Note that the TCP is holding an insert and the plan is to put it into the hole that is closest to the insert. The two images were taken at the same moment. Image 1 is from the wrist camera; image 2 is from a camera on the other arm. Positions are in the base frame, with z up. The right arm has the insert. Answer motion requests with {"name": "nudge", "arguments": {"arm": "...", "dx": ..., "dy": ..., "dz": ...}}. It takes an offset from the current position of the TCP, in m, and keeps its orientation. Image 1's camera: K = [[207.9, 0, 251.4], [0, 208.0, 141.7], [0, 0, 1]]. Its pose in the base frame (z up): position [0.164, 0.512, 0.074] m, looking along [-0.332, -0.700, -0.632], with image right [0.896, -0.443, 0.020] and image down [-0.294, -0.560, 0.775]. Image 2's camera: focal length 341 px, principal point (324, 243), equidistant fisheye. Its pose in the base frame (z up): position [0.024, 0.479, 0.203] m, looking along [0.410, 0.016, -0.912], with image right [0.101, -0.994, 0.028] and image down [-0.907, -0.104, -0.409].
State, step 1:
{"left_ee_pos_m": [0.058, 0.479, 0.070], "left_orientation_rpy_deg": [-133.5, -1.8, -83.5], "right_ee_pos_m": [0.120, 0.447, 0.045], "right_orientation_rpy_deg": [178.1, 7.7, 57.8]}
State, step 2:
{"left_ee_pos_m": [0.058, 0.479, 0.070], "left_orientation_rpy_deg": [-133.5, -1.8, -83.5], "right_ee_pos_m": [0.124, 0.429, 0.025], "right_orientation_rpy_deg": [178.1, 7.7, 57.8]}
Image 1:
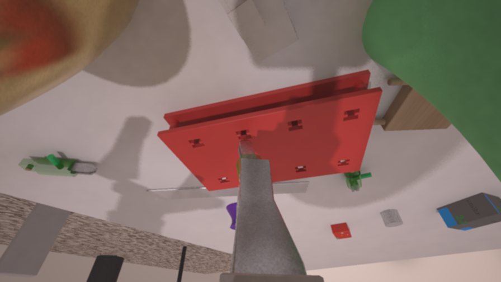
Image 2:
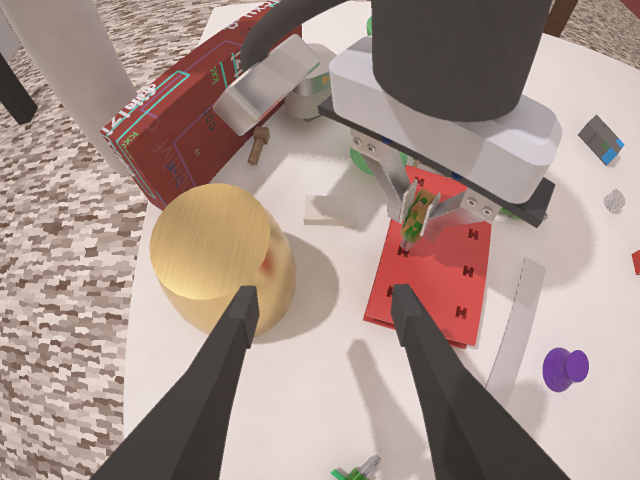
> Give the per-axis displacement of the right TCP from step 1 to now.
[0.004, -0.018, -0.020]
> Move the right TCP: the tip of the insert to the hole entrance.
{"name": "nudge", "arguments": {"arm": "right", "dx": 0.000, "dy": 0.000, "dz": -0.005}}
